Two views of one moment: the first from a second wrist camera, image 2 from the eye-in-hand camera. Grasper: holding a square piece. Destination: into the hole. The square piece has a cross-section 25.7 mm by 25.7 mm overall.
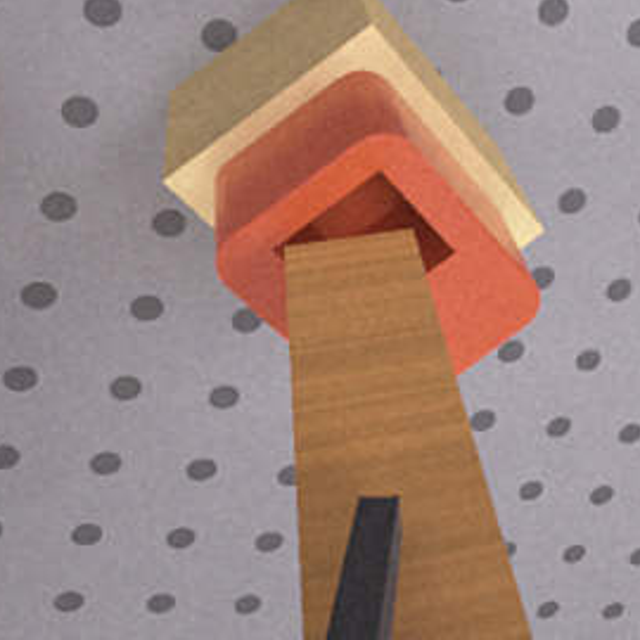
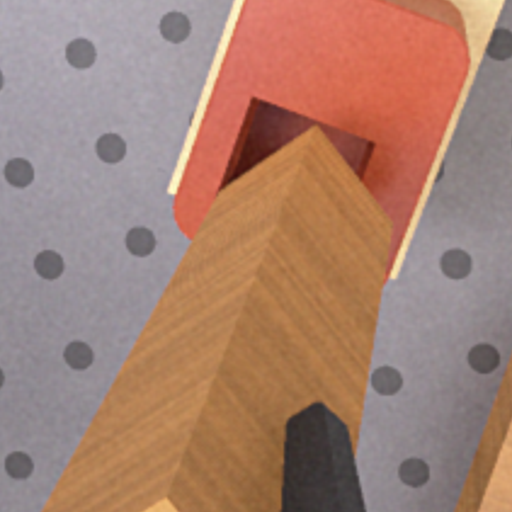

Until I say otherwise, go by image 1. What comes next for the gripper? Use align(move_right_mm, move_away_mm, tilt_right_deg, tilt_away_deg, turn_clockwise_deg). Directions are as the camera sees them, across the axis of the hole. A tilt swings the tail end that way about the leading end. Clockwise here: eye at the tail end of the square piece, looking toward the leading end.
align(4.4, -1.6, 2, 5, -33)
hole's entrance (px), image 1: (366, 251)
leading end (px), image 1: (354, 292)
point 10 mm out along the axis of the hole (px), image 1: (373, 278)
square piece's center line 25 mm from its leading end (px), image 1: (366, 365)
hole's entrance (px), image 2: (291, 178)
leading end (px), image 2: (305, 207)
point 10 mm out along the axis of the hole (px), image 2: (285, 195)
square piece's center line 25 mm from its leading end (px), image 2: (283, 268)
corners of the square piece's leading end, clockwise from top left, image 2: (219, 192), (316, 124), (393, 223), (294, 287)
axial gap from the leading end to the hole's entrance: 11.0 mm
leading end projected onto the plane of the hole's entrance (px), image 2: (311, 188)
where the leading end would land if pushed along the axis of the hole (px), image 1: (348, 262)
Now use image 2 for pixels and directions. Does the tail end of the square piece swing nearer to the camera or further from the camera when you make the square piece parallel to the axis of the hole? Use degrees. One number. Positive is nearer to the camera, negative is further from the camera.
5
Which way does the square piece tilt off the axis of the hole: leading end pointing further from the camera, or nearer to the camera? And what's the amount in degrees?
5 degrees nearer
